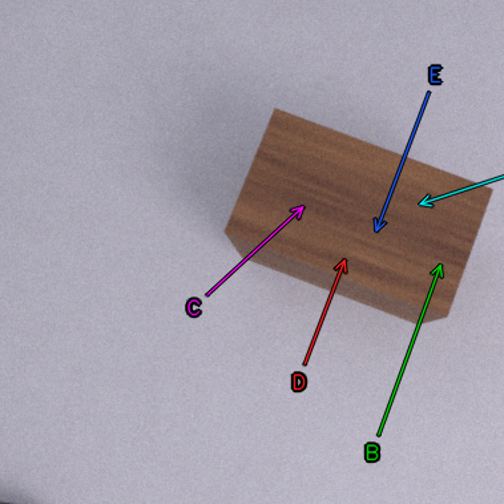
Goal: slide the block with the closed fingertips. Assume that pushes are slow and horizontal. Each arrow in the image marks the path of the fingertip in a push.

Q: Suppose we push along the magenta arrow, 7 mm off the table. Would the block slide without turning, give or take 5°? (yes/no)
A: no
